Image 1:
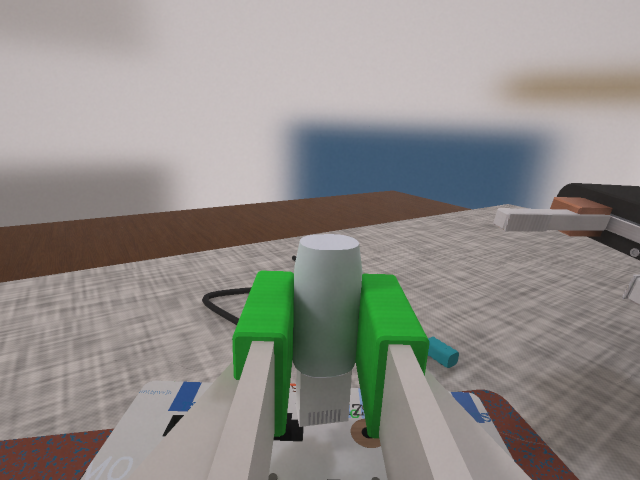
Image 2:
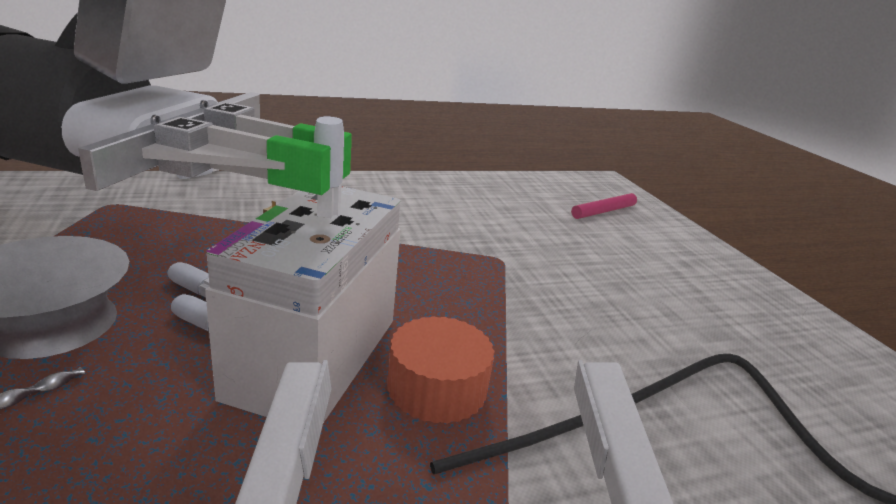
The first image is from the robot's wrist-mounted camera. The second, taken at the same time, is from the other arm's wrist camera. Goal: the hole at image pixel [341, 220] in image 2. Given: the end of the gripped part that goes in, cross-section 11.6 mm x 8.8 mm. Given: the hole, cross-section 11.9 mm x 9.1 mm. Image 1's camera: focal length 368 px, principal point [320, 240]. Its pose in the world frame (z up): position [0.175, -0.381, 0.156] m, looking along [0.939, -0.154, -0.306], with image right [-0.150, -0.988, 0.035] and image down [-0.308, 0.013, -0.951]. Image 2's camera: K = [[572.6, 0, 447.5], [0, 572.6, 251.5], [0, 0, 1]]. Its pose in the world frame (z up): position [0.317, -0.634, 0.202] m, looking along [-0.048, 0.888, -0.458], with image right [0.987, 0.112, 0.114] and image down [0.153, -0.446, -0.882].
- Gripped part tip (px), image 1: [321, 414]
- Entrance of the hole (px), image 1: [279, 429]
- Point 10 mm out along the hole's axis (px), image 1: [280, 397]
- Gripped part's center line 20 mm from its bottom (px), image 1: [324, 342]
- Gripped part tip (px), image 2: [327, 212]
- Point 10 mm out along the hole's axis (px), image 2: [342, 201]
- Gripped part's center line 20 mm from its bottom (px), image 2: [328, 172]
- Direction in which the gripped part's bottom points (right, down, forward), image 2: [-0.12, 0.88, 0.46]
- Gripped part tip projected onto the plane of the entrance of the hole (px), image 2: [327, 227]
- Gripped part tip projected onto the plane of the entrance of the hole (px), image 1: [320, 439]

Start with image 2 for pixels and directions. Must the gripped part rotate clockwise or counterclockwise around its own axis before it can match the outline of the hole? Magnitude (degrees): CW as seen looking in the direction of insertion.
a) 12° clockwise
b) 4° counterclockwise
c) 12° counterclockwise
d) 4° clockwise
a

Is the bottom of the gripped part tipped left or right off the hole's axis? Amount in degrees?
0°

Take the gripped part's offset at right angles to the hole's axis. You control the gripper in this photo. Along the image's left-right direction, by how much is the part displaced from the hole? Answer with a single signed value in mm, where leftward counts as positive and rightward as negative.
+7 mm

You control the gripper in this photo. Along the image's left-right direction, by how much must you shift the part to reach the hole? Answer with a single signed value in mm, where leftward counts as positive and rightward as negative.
-7 mm

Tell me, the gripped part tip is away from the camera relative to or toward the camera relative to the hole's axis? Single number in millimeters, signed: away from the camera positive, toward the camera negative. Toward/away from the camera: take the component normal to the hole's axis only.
-8

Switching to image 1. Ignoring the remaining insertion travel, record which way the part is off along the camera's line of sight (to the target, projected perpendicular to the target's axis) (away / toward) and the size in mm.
Toward, 3 mm

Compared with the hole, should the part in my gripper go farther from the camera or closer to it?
It should go farther from the camera.
